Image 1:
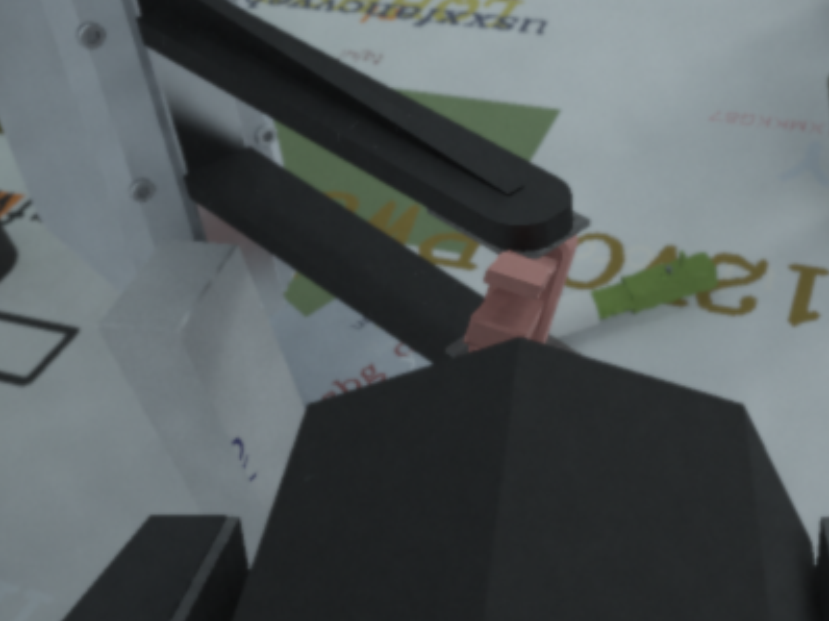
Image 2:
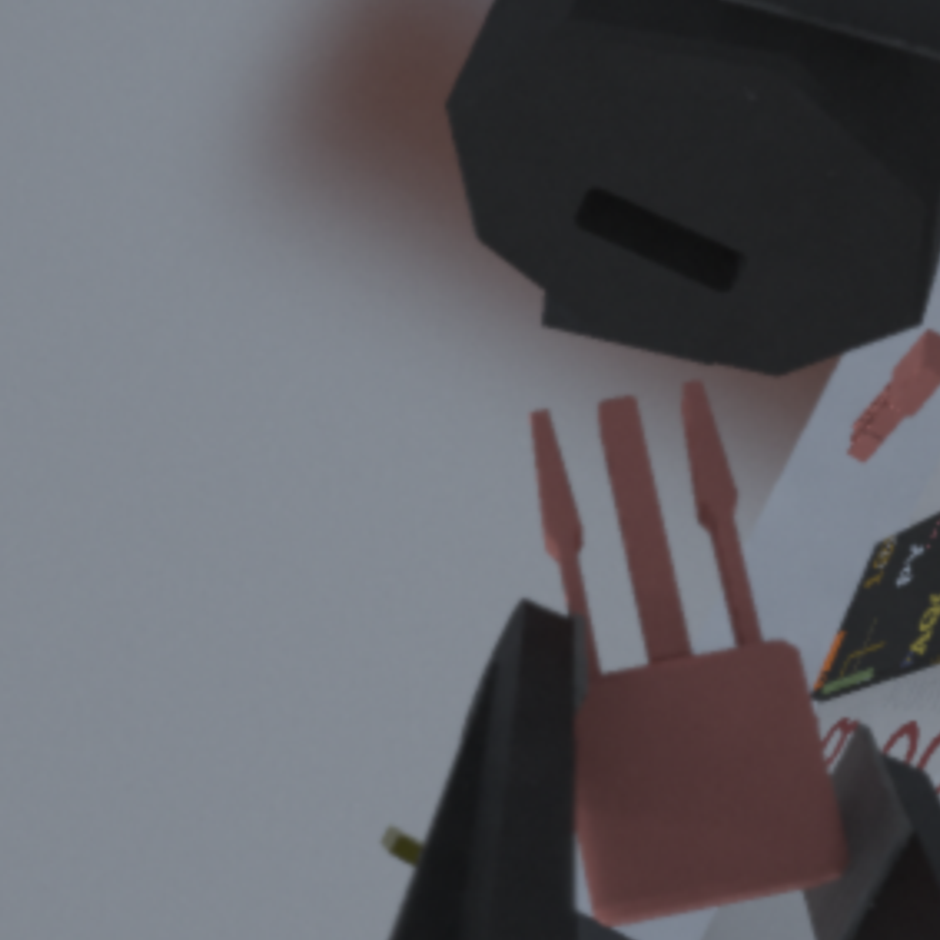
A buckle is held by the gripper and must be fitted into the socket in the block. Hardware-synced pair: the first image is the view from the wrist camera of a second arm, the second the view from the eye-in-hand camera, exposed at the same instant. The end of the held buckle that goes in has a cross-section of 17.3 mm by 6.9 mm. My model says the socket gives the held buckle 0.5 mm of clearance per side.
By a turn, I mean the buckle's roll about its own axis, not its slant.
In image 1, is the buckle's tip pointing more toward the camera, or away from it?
toward

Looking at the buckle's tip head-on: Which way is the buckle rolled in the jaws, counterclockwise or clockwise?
clockwise

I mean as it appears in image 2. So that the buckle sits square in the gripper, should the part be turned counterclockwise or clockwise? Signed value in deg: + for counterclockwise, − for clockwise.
-18
